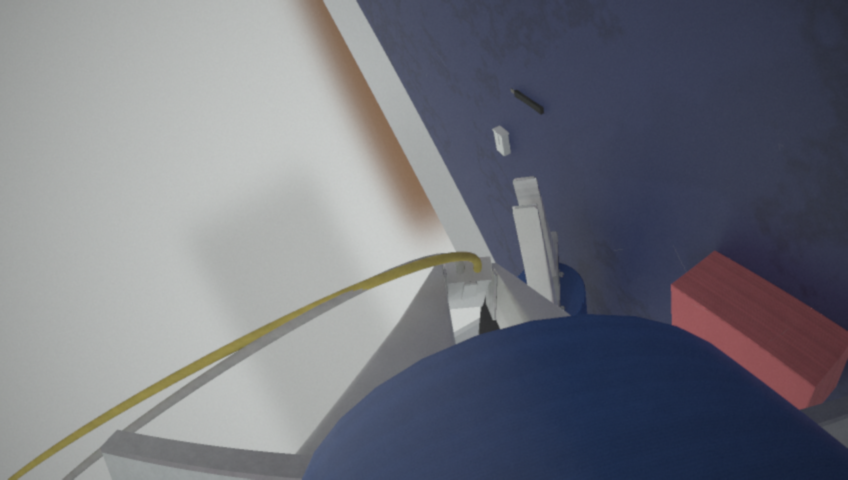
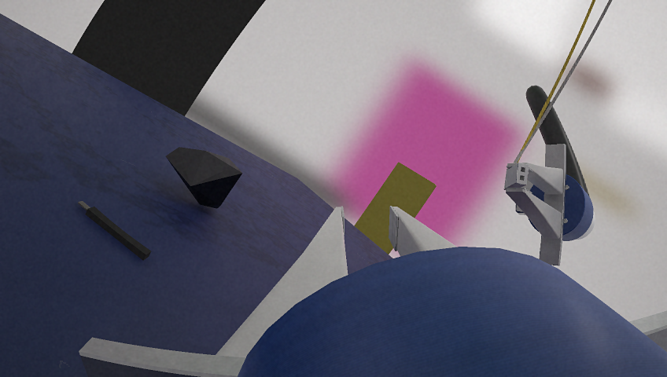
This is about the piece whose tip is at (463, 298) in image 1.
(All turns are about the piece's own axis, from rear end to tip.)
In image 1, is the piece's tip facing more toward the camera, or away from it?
away
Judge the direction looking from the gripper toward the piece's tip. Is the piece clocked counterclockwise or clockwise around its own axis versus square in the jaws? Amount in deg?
counterclockwise, 4.6 deg
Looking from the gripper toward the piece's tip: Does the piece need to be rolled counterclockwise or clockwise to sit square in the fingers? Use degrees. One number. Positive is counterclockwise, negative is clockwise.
-4.6
